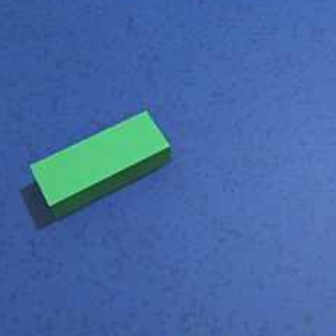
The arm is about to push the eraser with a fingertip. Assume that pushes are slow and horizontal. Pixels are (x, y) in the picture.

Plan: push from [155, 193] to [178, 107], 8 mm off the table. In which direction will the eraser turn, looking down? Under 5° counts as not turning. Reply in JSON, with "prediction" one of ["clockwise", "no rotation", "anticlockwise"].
{"prediction": "anticlockwise"}
